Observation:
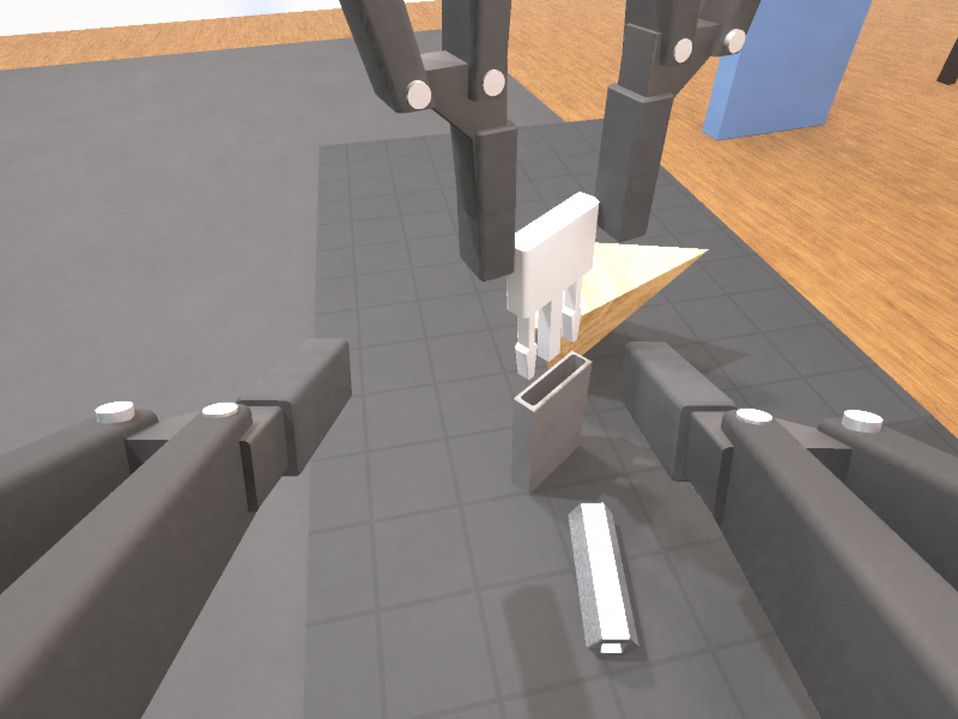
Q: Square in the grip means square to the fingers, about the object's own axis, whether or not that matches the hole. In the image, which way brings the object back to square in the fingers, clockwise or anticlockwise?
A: clockwise
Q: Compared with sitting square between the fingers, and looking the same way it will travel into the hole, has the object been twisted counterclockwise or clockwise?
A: counterclockwise
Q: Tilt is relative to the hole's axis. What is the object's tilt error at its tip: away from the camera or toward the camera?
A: The tip is off by 2° away from the camera.
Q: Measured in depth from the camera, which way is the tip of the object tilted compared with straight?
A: Away from the camera
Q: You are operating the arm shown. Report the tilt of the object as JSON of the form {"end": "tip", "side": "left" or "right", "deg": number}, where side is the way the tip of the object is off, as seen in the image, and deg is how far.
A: {"end": "tip", "side": "right", "deg": 2}
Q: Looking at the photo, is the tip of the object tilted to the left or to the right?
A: To the right.
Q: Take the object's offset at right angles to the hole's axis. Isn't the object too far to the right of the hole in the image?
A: No
